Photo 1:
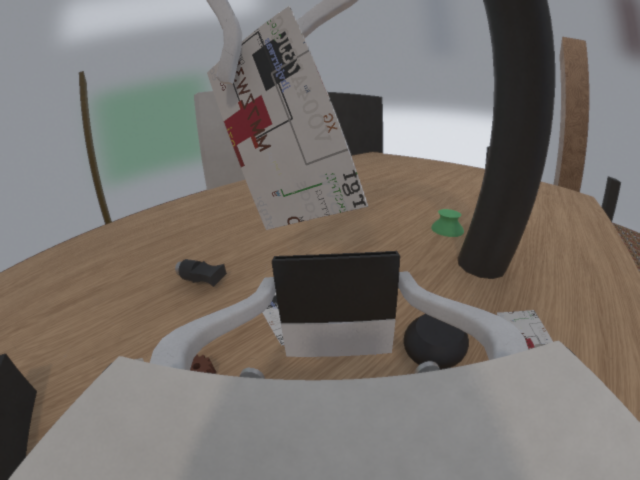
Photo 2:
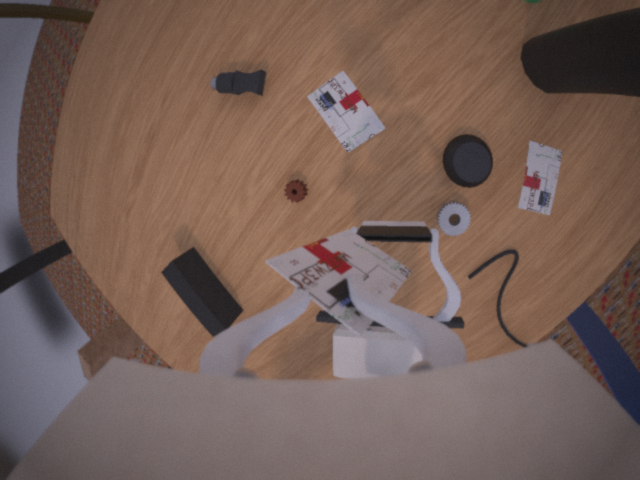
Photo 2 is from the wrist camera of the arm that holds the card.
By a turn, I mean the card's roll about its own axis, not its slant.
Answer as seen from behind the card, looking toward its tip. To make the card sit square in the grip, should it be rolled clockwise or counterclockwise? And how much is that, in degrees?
Counterclockwise, 29 degrees
